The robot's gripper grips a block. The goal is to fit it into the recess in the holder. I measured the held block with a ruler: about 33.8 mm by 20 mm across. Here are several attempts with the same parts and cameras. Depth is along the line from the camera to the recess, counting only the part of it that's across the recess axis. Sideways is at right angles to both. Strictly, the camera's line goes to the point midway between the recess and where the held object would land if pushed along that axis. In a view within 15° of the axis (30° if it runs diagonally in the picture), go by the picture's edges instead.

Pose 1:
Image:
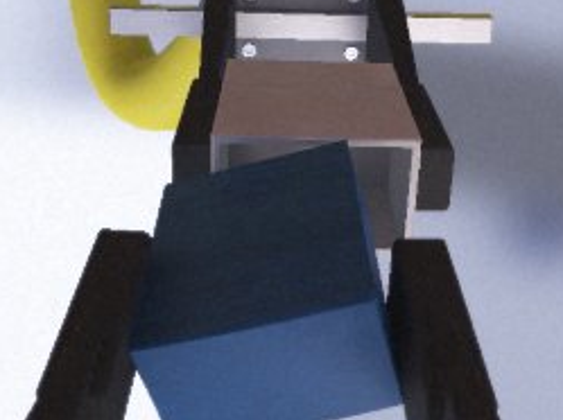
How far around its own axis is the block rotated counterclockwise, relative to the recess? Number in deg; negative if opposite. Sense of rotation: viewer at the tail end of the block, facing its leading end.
17
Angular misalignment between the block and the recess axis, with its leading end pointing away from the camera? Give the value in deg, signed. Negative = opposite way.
-3
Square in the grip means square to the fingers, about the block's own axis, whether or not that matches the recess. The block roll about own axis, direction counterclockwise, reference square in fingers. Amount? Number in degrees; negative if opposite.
17
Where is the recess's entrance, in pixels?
(314, 198)

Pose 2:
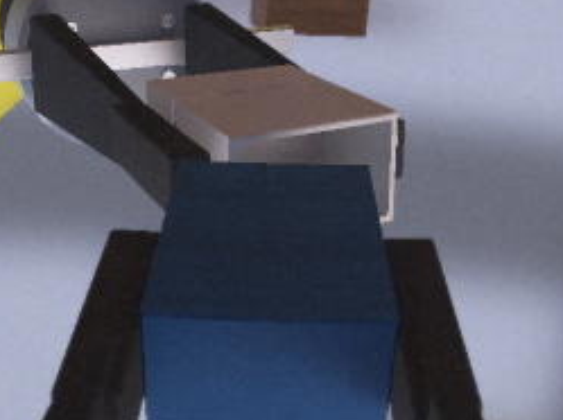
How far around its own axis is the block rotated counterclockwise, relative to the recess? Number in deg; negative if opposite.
0
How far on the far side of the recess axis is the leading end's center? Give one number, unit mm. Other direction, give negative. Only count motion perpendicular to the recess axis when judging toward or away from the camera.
-12.1
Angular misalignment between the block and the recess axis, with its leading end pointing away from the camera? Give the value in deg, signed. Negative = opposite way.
19
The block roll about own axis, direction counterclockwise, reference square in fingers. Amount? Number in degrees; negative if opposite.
0
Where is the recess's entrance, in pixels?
(317, 182)

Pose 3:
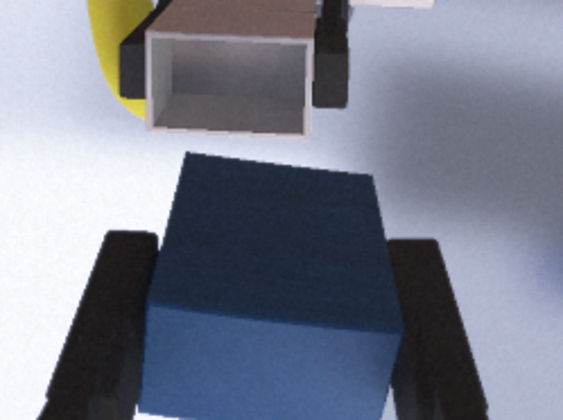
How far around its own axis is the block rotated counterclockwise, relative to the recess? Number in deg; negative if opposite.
-6
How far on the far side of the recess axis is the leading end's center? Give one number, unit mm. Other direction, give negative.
7.2
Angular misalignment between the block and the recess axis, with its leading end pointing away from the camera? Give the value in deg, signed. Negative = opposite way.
-3
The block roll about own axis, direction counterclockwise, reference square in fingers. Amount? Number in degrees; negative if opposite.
-6
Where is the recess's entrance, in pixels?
(227, 87)

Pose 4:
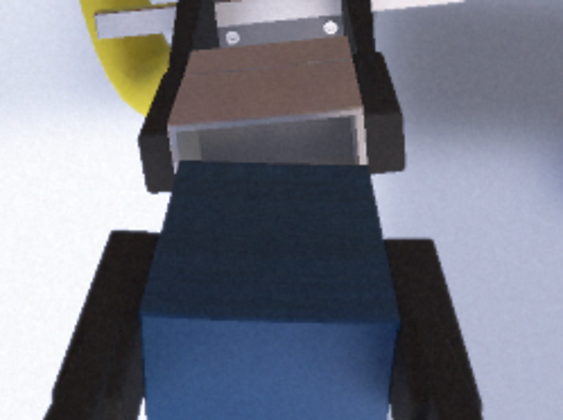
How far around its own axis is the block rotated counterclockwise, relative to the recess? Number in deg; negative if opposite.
-8
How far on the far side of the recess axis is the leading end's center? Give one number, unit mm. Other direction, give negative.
0.1
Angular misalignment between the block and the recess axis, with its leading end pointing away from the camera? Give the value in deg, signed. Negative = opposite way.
0
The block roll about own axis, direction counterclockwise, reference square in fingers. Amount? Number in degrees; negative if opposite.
0
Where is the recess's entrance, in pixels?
(271, 173)

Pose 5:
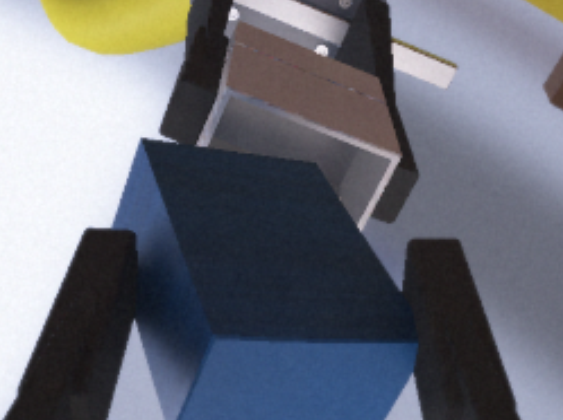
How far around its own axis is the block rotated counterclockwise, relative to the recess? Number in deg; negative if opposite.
4
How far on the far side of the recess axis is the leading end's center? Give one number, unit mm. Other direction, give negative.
-4.1
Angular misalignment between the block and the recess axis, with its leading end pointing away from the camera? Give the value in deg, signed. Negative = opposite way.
-8
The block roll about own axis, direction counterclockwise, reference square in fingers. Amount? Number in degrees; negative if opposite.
-19
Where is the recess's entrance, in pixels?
(290, 173)

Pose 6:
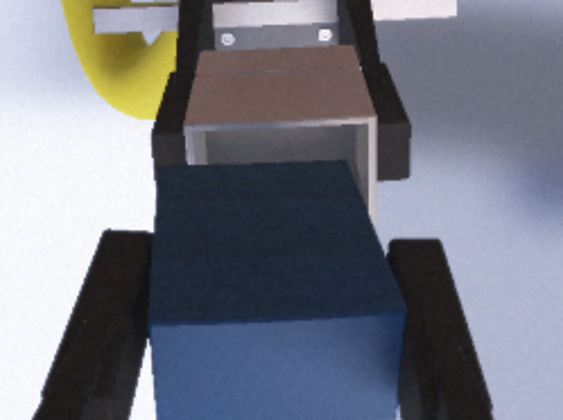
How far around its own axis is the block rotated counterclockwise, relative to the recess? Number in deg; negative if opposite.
-3
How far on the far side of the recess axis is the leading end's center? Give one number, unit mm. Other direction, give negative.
-2.4
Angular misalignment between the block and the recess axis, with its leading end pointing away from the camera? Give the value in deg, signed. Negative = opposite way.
0
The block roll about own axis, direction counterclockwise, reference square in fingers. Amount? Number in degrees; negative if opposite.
1
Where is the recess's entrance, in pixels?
(282, 176)
